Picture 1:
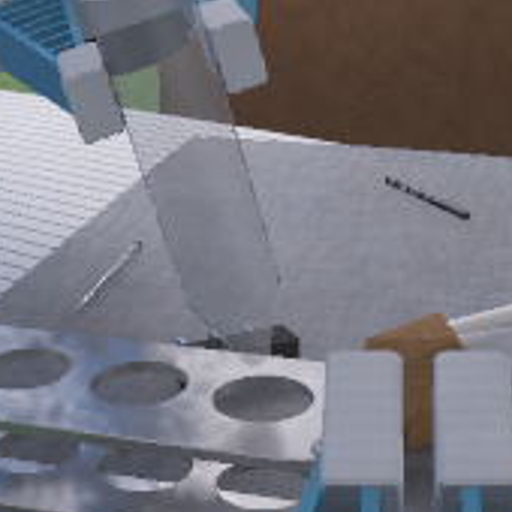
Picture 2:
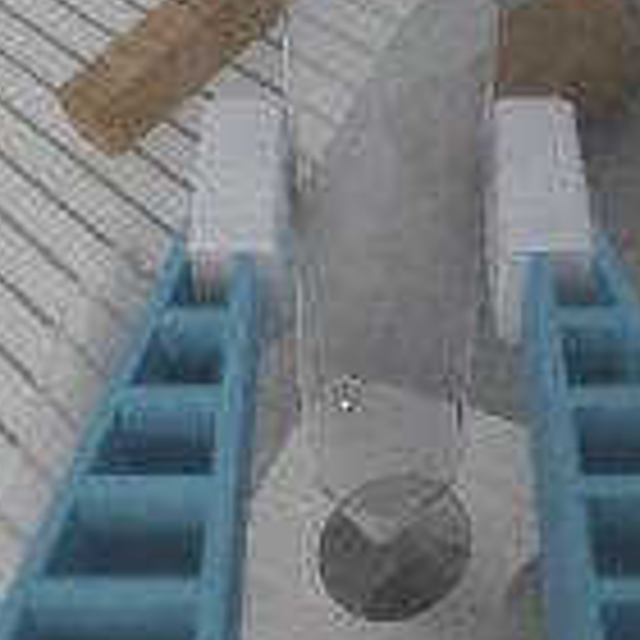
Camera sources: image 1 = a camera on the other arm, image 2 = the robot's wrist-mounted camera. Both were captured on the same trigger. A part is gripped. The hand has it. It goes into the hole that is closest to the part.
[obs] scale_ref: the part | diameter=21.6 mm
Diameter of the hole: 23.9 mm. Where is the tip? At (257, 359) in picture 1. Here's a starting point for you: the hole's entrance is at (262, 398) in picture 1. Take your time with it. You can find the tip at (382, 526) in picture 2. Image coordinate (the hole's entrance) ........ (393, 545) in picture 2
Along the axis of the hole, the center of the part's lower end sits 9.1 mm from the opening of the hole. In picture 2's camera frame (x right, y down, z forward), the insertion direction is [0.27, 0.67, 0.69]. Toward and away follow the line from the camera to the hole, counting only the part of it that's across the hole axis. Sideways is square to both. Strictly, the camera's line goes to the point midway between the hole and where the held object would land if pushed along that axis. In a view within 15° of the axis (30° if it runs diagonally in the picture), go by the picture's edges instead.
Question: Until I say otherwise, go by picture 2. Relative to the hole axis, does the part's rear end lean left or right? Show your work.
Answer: Tip at (382, 526)
50 mm back along its center line: (386, 295)
If it were straight, that would be at (272, 326)
The difference has a component of 114.2 px right
At about 8.36 px/mm, that's 114.2 / 8.36 = 13.7 mm
Its rear end leans asin(13.7 / 50) = 16° that way, so its tip points left
=> right
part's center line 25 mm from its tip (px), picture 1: (226, 266)
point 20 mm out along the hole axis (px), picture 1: (261, 318)
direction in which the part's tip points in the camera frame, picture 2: [0.00, 0.74, 0.67]
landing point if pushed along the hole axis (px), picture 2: (398, 555)
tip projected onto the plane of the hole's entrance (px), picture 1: (258, 394)
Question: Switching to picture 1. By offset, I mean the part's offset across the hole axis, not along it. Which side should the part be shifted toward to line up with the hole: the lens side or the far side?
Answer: the lens side
